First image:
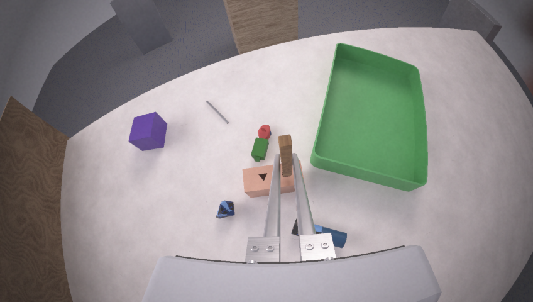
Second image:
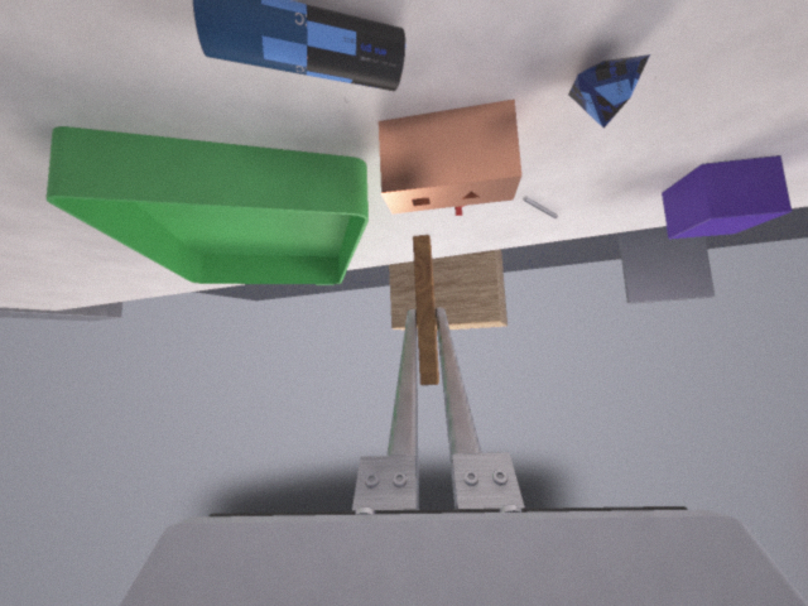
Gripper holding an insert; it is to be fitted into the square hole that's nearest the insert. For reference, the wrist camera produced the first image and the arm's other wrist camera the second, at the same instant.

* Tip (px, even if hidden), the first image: [286, 171]
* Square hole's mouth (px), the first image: [286, 172]
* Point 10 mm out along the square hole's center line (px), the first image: [286, 170]
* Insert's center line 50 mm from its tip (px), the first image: [285, 155]
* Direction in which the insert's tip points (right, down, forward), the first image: [0.08, 0.39, 0.92]
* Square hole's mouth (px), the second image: [420, 201]
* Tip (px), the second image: [421, 237]
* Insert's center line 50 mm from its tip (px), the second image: [426, 328]
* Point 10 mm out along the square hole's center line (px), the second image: [421, 218]
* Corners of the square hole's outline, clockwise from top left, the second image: [410, 199], [428, 197], [430, 204], [413, 206]
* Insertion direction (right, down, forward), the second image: [-0.05, -0.99, 0.13]
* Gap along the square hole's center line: 23 mm
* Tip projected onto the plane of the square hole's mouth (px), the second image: [419, 197]
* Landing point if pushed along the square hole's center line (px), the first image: [287, 177]
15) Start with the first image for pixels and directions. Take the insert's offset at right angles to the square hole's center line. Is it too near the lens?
Yes
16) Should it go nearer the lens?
No
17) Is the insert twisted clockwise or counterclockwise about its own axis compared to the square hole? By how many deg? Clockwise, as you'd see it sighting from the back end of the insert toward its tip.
Can't tell exactly from this view: somewhere between 25 degrees clockwise and 6 degrees counterclockwise. I'd look again from closer, or from another side.
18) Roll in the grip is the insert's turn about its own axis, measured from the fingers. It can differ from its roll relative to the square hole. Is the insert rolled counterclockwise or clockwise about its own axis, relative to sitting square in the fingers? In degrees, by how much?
Can't tell exactly from this view: probably between 13 degrees clockwise and 18 degrees counterclockwise. I'd look again from closer, or from another side.
